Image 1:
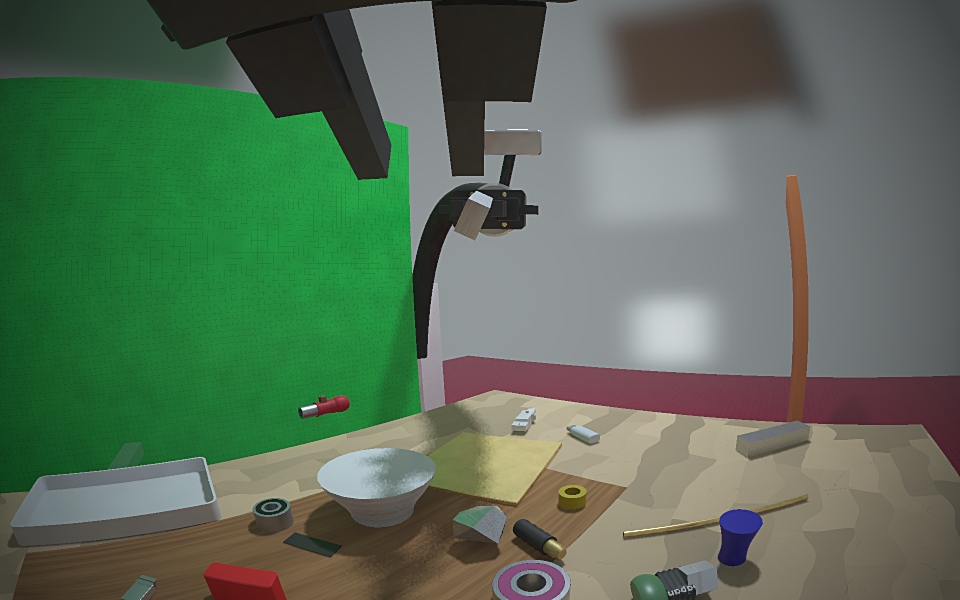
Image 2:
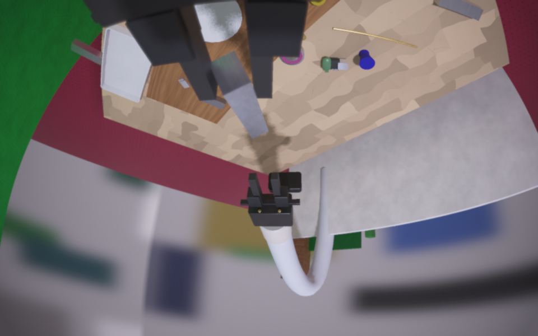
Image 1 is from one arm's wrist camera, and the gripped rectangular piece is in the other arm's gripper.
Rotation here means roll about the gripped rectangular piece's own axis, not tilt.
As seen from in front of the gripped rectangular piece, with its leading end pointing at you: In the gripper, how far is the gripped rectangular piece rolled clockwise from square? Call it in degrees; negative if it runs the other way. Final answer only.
+25.1

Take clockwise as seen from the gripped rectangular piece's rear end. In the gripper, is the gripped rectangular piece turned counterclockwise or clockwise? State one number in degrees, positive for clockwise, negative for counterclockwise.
-25.1
